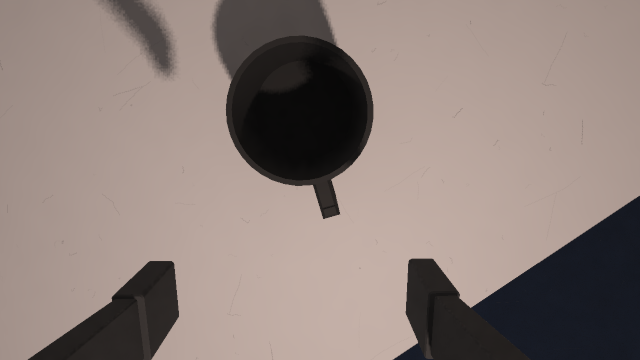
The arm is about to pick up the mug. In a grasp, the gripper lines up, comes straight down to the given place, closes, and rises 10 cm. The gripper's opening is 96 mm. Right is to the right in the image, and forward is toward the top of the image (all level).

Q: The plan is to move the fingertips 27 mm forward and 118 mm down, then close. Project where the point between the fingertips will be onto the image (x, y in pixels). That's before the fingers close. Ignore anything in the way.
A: (301, 172)

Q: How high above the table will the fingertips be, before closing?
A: 50 mm

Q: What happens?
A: It's held firmly, and lifts cleanly.

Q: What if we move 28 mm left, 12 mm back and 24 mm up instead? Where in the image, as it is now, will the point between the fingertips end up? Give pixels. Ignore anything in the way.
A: (210, 353)

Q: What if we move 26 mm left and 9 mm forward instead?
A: (228, 269)

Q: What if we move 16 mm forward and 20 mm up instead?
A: (288, 276)

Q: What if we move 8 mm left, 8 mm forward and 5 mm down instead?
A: (275, 264)

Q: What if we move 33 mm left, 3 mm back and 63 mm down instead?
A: (244, 239)

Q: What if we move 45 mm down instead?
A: (297, 246)

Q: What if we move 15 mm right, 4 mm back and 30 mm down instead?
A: (325, 265)
